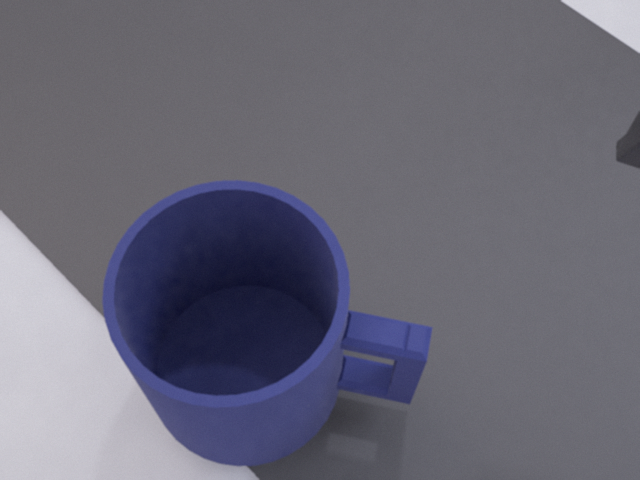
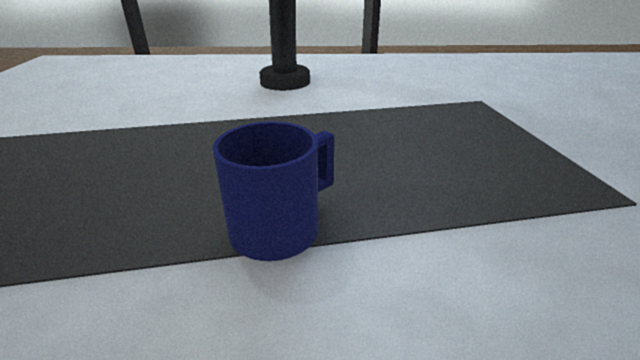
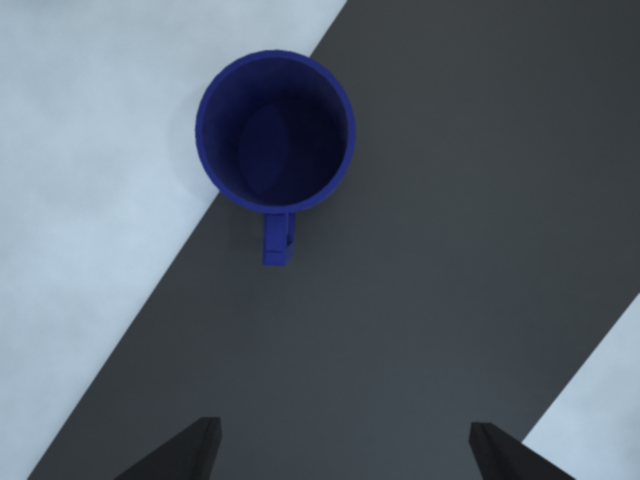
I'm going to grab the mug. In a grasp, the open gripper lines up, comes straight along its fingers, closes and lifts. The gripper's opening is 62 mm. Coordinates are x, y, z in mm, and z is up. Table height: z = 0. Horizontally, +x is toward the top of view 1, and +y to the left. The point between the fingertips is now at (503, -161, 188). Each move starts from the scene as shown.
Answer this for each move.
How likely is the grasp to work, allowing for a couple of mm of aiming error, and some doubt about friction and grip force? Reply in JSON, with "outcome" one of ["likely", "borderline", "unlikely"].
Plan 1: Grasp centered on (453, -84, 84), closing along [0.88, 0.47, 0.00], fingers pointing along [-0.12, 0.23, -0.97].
{"outcome": "borderline"}
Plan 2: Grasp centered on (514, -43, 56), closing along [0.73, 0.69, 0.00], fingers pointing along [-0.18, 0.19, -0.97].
{"outcome": "likely"}
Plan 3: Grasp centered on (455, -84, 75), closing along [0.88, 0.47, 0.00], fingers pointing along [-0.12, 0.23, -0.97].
{"outcome": "likely"}
